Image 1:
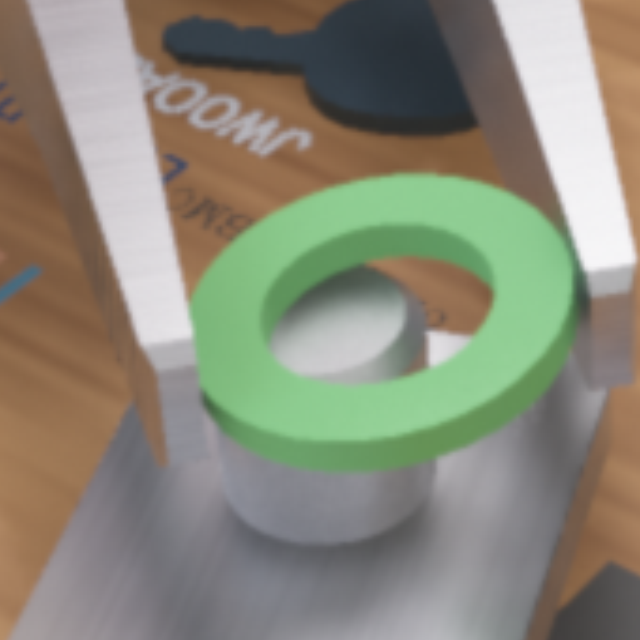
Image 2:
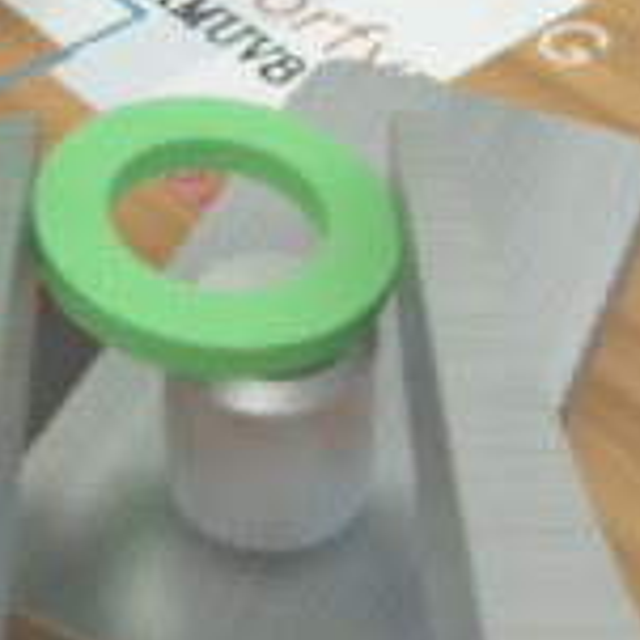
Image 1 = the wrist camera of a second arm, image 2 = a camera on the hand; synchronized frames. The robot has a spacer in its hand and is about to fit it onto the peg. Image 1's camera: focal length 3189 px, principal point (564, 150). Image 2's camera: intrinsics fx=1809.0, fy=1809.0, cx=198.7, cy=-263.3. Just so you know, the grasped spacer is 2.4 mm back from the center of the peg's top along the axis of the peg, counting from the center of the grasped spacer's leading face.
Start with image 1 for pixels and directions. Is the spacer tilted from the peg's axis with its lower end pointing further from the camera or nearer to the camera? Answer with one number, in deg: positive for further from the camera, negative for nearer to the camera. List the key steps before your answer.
Lower end at (385, 335)
10 mm back along its center line: (366, 255)
If it were straight, that would be at (379, 252)
The difference has a component of 0.9 px nearer to the camera
At about 6.85 px/mm, that's 0.9 / 6.85 = 0.1 mm
Its upper end leans asin(0.1 / 10) = 1° that way, so its lower end points further from the camera
=> 1

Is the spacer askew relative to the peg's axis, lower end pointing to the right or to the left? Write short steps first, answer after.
Lower end at (385, 335)
10 mm back along its center line: (366, 255)
If it were straight, that would be at (379, 252)
The difference has a component of 13.4 px to the left
At about 10.9 px/mm, that's 13.4 / 10.9 = 1.2 mm
Its upper end leans asin(1.2 / 10) = 7° that way, so its lower end points to the right
=> Right

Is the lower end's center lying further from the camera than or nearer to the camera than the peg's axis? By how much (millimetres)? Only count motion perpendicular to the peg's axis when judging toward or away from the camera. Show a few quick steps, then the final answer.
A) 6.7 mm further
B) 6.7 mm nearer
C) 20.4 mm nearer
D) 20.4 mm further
Image 1: lower end at (385, 335), peg at (315, 314)
Image 2: lower end at (212, 242), peg at (270, 314)
Let g be the gap along the axis, d the offset away from image 1's camera, and s the offset to the right in image 1
s ≈ 6.5 mm
In image 1 it looks -2.6 mm out along the axis: 0.77 g + 0.64 d - 0.01 s = -2.6
In image 2 it looks 6.7 mm out along the axis: 0.72 g - 0.69 d + 0.06 s = 6.7
Solving: g = 2.3 mm, d = -6.7 mm
=> B
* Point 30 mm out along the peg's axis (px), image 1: (291, 60)
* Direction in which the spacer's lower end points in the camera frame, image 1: [0.14, 0.77, 0.62]
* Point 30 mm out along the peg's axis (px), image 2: (273, 61)
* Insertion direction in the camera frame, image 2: [0.01, 0.90, 0.44]
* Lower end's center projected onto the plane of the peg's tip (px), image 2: (212, 260)
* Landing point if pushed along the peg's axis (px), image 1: (387, 354)
